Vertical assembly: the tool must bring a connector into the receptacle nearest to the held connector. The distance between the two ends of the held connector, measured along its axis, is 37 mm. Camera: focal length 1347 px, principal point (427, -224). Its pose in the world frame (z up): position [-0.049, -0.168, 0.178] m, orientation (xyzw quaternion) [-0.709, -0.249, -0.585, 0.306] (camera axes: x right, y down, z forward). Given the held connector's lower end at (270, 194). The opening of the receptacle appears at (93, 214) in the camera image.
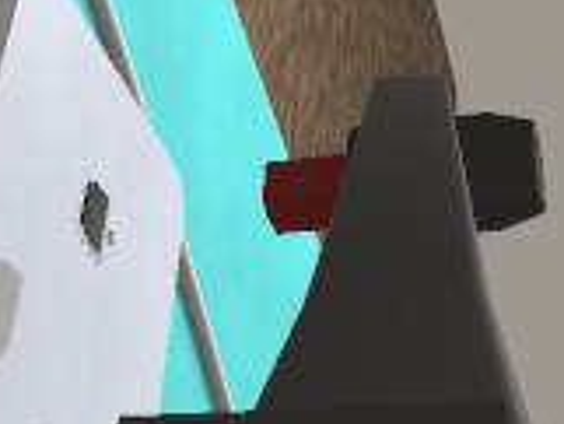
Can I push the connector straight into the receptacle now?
Yes. It's lined up and straight, so slide it straight in.
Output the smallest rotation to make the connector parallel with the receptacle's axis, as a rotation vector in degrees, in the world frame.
[0, 0, 0]
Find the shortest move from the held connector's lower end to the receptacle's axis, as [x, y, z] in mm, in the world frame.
[0.0, -0.1, 0.0]
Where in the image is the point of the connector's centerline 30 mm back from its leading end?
(487, 171)
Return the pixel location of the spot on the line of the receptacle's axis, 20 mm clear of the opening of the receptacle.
(232, 199)
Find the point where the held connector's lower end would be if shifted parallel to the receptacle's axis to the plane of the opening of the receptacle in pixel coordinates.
(94, 213)
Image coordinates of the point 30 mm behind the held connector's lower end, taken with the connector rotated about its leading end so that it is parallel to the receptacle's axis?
(487, 171)
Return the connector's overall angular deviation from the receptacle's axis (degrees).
0 degrees
